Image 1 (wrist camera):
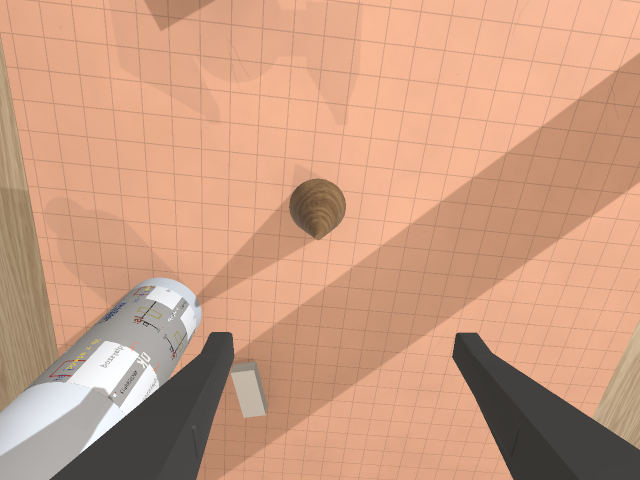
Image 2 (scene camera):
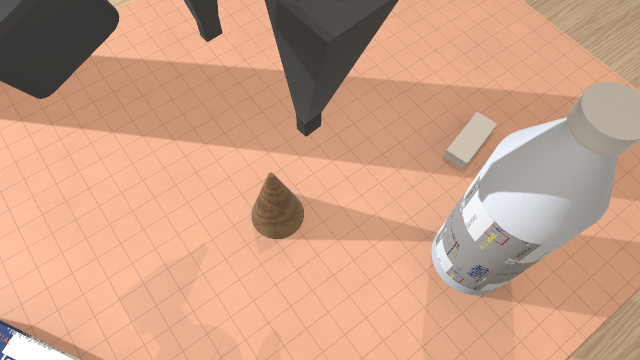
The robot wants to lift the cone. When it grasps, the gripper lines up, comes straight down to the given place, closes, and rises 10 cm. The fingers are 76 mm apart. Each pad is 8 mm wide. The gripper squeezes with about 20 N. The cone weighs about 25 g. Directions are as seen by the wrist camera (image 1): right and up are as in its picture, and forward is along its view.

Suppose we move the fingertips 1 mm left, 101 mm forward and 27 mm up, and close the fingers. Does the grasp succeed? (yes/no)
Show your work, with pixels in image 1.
Open fingertips: (271, 253) and (390, 254)
Their height above the table: 60 mm
Way in: clear.
Between the pads: nothing. They close 6 mm to the side of it.
Answer: no

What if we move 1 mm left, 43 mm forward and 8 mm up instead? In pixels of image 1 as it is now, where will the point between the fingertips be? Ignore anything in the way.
(336, 300)

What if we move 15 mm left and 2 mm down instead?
(301, 351)
